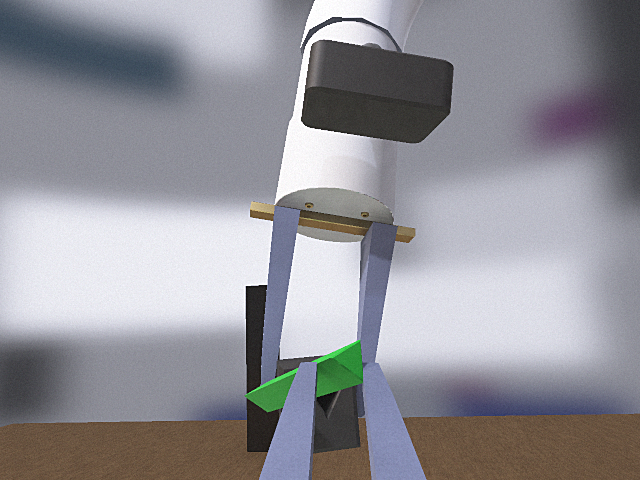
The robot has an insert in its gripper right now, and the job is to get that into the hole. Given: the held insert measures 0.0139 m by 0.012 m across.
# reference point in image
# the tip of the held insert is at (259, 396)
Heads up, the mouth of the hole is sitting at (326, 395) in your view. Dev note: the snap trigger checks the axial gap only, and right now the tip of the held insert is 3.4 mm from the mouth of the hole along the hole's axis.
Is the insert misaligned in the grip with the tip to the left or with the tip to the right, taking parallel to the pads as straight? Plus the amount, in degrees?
30° left
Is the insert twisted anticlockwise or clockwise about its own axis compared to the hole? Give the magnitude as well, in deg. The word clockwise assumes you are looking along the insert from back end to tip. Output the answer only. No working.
22° anticlockwise
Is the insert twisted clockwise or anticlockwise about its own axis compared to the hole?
anticlockwise
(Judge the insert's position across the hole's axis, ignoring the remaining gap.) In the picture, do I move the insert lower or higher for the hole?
Move it lower in the picture.
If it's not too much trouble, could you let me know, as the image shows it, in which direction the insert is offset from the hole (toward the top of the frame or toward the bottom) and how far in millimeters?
Toward the top of the frame, 1 mm
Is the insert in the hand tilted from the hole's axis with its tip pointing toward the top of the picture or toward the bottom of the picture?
down
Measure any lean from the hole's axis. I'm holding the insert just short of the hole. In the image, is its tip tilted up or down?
Down
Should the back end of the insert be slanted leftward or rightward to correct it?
It should be slanted leftward.
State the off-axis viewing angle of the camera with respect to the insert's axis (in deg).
22
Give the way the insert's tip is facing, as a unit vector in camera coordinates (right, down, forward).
[-0.47, 0.43, 0.77]
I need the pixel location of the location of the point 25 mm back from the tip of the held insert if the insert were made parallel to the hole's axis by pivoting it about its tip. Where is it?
(261, 408)
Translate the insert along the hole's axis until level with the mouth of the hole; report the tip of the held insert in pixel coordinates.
(259, 395)
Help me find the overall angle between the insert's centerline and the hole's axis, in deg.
26
